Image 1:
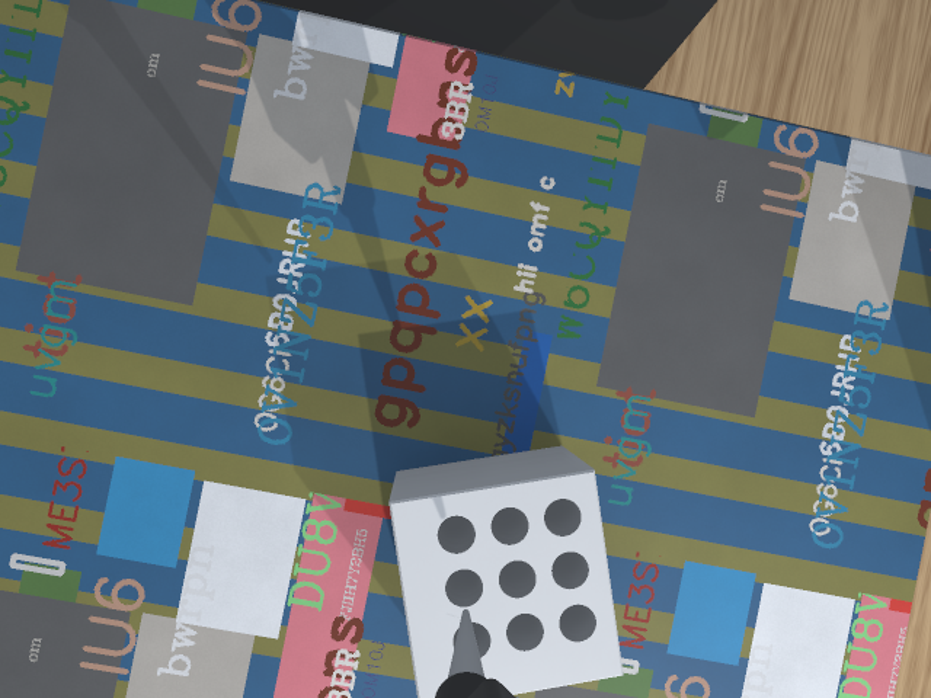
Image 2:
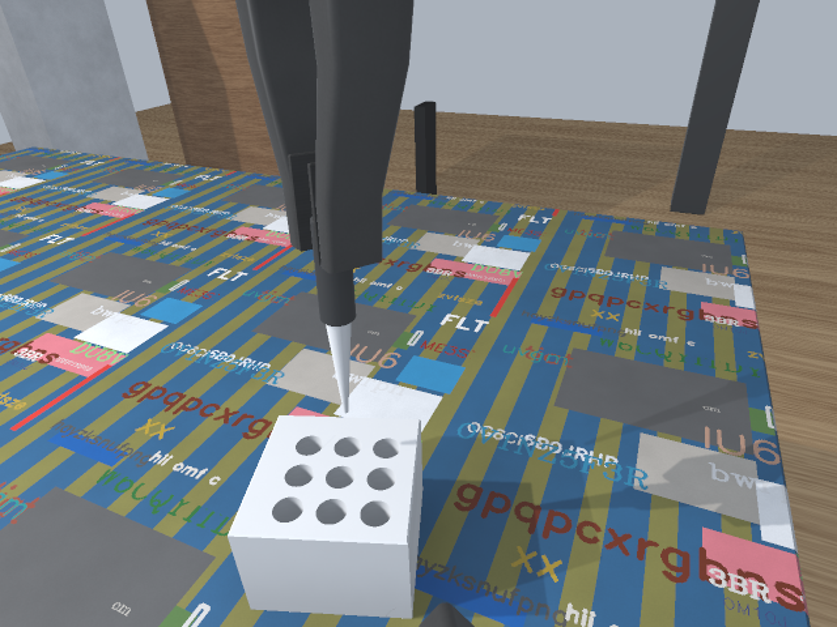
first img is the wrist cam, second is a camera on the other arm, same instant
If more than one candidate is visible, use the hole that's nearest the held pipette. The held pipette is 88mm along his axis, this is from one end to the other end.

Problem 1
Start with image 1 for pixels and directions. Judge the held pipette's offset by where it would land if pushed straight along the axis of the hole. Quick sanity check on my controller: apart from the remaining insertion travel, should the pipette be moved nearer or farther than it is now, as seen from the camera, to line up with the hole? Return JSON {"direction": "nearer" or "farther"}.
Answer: {"direction": "farther"}
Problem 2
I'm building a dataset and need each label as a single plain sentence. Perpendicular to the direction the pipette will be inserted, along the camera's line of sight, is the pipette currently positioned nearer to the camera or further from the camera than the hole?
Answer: It is positioned nearer to the camera.
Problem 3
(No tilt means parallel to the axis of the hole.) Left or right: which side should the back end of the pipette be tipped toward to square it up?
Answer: Right
